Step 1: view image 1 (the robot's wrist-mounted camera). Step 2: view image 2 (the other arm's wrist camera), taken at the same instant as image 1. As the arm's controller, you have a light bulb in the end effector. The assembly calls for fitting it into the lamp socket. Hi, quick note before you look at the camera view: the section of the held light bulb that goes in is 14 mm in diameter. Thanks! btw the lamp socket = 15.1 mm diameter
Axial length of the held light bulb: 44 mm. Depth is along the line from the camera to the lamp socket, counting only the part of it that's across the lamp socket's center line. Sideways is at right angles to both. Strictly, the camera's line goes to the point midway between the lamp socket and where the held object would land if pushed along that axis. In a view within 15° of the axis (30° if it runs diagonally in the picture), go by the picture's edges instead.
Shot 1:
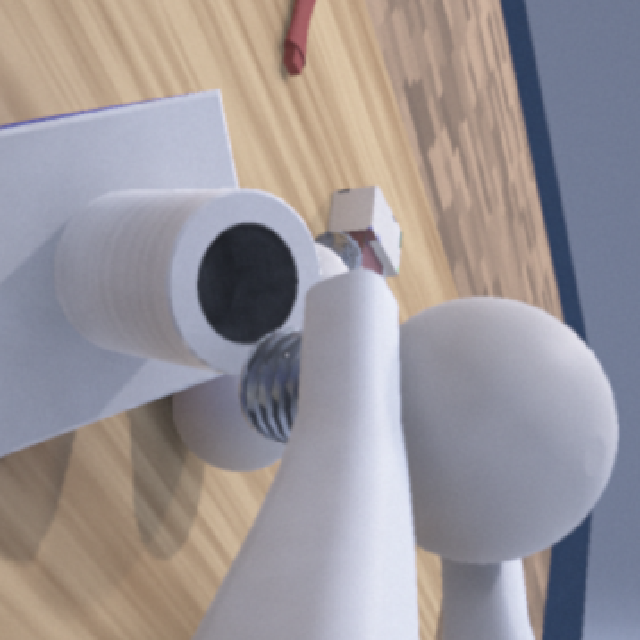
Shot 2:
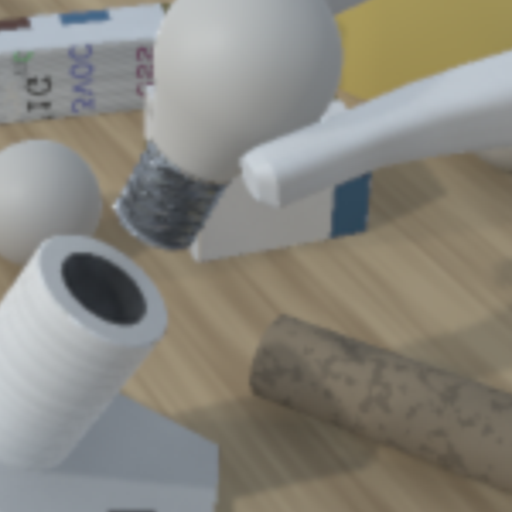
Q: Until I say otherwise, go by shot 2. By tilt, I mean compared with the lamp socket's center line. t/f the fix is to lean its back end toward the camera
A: true
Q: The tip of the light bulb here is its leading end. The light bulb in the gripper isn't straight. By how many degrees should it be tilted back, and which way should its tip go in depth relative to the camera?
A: 2°, tip away from the camera
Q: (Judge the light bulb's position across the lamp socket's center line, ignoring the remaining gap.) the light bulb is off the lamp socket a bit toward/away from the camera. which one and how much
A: away, 11.5 mm
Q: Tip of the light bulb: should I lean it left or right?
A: Left.
